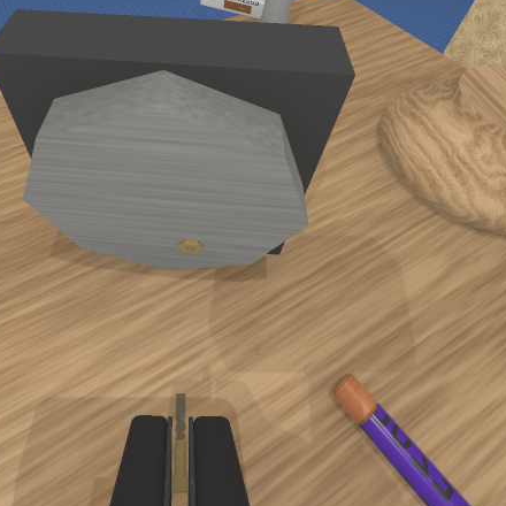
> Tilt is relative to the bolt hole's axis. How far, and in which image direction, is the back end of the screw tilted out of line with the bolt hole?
5° to the right
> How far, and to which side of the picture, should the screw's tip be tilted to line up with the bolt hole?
5° to the right
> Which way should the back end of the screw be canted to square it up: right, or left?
It should be canted left.
